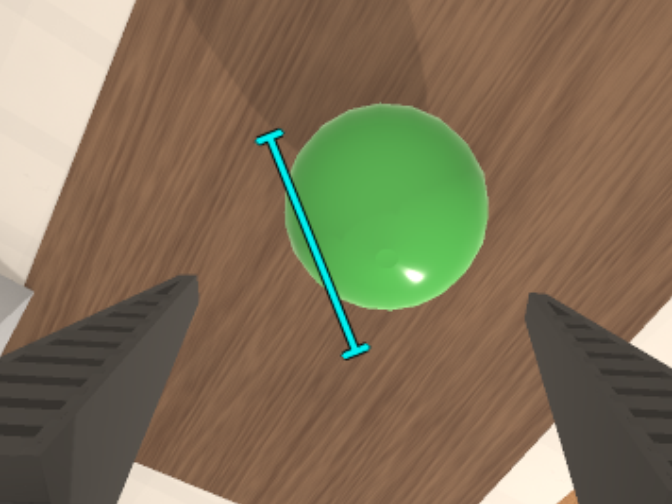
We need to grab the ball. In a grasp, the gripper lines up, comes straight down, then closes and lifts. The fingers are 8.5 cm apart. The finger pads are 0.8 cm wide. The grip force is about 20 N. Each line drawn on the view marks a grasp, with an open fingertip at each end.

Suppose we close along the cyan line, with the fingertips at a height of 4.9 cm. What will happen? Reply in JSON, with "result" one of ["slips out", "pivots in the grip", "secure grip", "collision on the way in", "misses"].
{"result": "slips out"}
